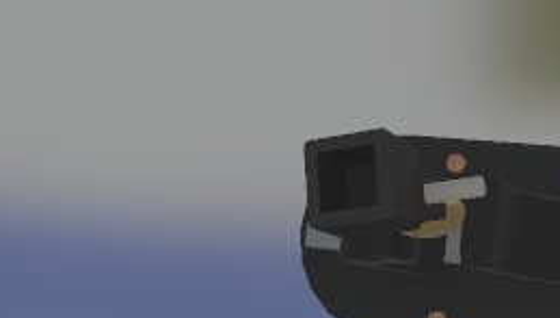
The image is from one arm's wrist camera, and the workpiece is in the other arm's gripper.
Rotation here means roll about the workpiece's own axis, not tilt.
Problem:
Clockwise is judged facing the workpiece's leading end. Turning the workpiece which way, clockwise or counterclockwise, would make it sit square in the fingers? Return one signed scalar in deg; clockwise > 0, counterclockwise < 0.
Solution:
13
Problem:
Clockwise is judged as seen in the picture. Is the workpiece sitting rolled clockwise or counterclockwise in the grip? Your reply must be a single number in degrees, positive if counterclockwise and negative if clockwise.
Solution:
13
